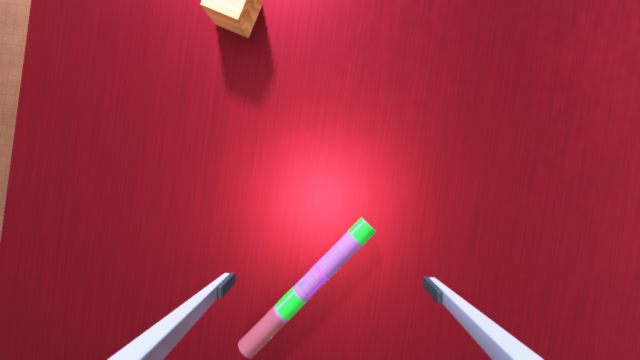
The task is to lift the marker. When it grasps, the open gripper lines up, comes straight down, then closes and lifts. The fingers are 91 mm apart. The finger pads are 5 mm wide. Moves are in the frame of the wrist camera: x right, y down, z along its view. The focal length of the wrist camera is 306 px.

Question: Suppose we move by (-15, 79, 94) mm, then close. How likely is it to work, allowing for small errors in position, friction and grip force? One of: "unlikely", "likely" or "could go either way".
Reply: unlikely
